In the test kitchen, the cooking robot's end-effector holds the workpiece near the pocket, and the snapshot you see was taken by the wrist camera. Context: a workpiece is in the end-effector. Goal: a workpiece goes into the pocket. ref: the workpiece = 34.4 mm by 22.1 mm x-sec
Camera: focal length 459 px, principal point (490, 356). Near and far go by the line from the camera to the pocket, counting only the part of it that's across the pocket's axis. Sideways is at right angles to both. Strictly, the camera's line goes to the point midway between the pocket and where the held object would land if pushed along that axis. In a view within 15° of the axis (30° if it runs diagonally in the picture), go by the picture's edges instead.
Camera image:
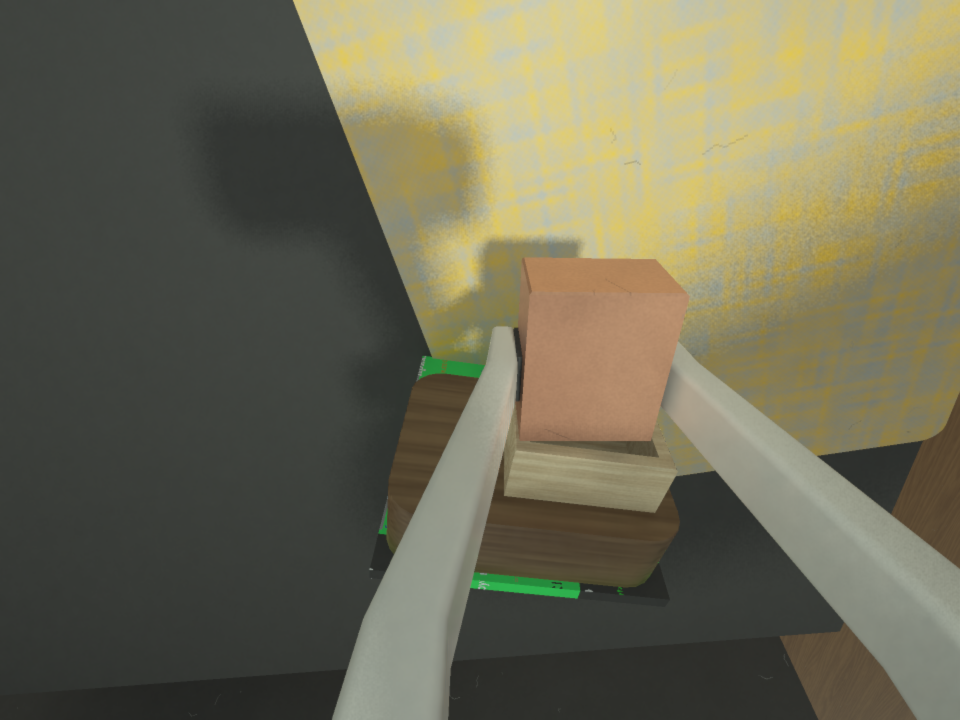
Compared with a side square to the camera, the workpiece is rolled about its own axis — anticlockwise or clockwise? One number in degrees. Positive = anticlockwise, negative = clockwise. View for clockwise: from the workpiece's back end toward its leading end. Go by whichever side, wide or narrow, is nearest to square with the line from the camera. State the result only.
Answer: 15.5
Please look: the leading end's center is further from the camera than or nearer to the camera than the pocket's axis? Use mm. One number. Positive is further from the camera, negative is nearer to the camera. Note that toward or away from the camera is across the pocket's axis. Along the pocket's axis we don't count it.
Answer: -3.1
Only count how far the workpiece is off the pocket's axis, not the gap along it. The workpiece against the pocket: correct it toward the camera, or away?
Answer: away
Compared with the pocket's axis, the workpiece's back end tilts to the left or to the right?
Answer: Left
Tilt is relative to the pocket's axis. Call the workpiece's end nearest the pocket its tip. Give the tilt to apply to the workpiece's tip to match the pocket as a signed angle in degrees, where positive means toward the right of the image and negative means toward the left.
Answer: -7.8°
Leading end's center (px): (577, 415)
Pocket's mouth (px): (588, 420)
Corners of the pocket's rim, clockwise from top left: (526, 387), (638, 401), (659, 457), (529, 442)
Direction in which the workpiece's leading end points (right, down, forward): [-0.02, 0.85, 0.53]
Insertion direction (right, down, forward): [-0.15, 0.81, 0.56]
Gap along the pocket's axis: 2.8 mm
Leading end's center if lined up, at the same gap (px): (591, 413)
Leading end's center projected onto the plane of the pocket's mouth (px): (575, 422)
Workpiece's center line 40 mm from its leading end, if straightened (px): (621, 288)
